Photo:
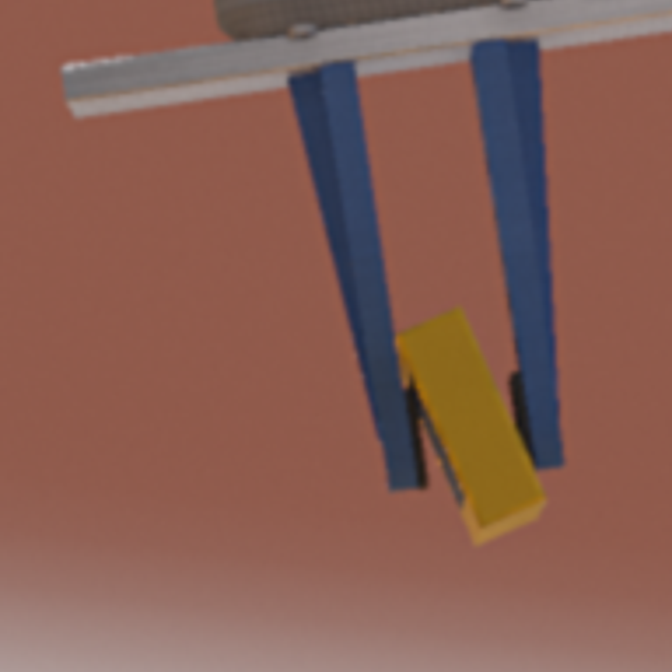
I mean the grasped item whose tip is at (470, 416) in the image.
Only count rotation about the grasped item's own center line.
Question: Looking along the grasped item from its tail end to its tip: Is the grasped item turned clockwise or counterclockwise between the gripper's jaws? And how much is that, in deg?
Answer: clockwise, 15 deg
